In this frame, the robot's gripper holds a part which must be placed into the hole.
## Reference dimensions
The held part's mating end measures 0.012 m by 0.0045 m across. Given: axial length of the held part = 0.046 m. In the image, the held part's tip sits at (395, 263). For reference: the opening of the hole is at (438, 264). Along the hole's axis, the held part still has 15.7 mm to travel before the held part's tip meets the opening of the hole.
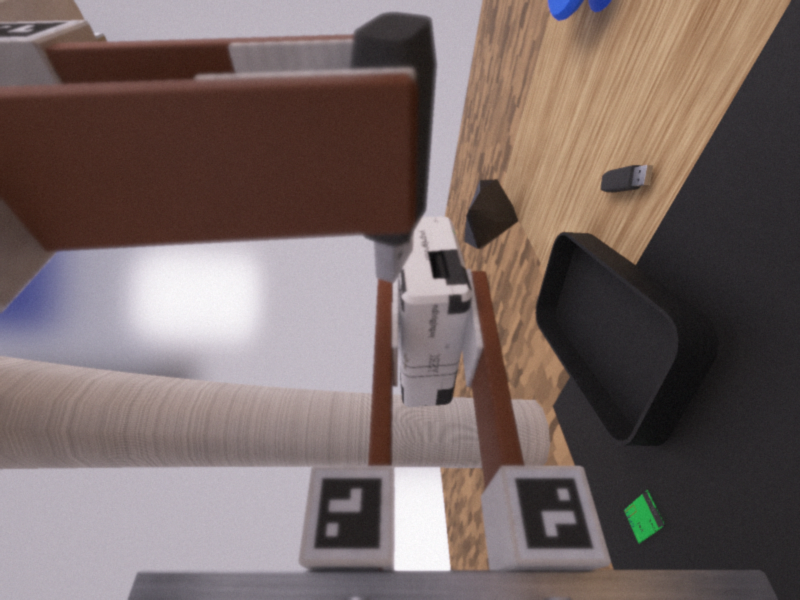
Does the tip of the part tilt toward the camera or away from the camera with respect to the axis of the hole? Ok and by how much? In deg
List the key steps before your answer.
Tip at (395, 263)
30 mm back along its center line: (394, 136)
If it were straight, that would be at (392, 132)
The difference has a component of 3.8 px toward the camera
At about 2.54 px/mm, that's 3.8 / 2.54 = 1.5 mm
Its rear end leans asin(1.5 / 30) = 3° that way, so its tip points away from the camera
Answer: 3° away
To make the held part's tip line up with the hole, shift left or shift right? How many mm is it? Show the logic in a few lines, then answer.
Tip at (395, 263), hole at (438, 264)
Gap along the axis ≈ 15.7 mm
Pushed straight in, it lands at (395, 309)
Its miss has a component of 40.4 px left
Scale that way ≈ 3.63 px/mm
Offset = 40.4 / 3.63 = 11.1 mm
Answer: 11.1 mm right
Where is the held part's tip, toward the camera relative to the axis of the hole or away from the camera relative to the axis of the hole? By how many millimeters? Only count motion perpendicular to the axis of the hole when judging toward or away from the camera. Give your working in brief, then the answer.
Tip at (395, 263), hole at (438, 264)
Gap along the axis ≈ 15.7 mm
Pushed straight in, it lands at (395, 309)
Its miss has a component of 46.6 px toward the camera
Scale that way ≈ 2.54 px/mm
Offset = 46.6 / 2.54 = 18.3 mm
Answer: 18.3 mm toward
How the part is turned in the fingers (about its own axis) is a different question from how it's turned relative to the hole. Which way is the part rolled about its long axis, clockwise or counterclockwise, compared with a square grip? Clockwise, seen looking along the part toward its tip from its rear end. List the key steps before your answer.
Across its tip, its midline runs from (386, 261) to (404, 266)
Square in the fingers, that would run from (385, 264) to (404, 263)
So it's rolled about 26° clockwise
Answer: clockwise
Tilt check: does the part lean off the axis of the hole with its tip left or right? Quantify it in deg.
1° left
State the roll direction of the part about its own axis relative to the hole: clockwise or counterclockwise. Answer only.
clockwise
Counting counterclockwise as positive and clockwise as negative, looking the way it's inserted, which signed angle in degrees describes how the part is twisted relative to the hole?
-26°
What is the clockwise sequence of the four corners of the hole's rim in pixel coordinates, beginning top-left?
(427, 250), (443, 250), (450, 278), (432, 279)
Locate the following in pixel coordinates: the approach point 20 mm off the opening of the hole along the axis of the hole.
(443, 204)
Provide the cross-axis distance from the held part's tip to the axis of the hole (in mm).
21.4
